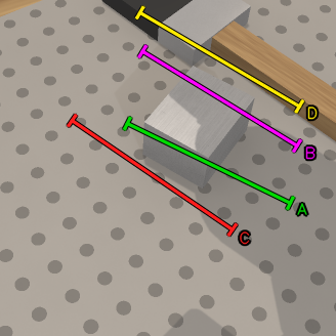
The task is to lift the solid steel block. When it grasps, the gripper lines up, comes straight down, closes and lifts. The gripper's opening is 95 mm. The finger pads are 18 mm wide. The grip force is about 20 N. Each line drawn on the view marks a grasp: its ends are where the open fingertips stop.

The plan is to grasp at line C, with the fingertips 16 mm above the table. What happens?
The fingers miss it, and close on air.
